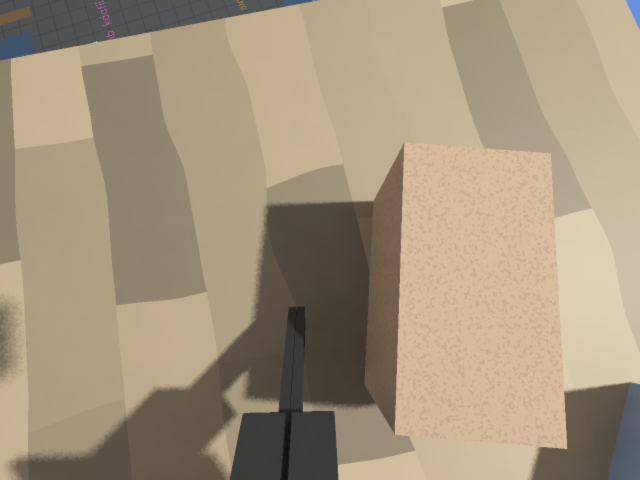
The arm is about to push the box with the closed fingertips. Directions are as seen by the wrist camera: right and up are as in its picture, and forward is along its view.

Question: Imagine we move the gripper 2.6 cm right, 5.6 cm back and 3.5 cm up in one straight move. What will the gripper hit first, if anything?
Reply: Nothing

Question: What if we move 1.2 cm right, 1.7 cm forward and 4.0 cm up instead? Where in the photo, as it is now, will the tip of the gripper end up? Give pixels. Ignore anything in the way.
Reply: [320, 233]
